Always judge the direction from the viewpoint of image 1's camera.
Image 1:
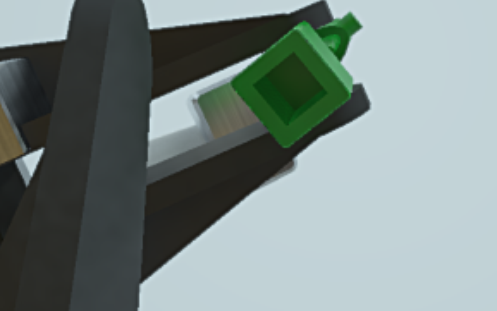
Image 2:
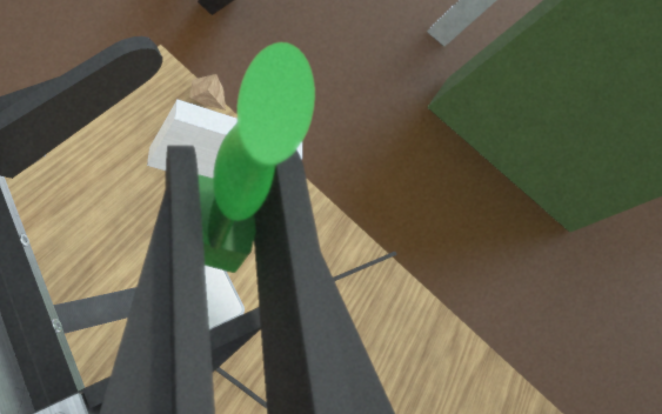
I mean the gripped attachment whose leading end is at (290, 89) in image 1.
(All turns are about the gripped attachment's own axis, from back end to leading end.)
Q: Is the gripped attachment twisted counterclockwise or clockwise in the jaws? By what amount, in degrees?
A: Counterclockwise, 16 degrees
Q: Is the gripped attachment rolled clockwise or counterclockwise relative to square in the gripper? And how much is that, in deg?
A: Counterclockwise, 16 degrees
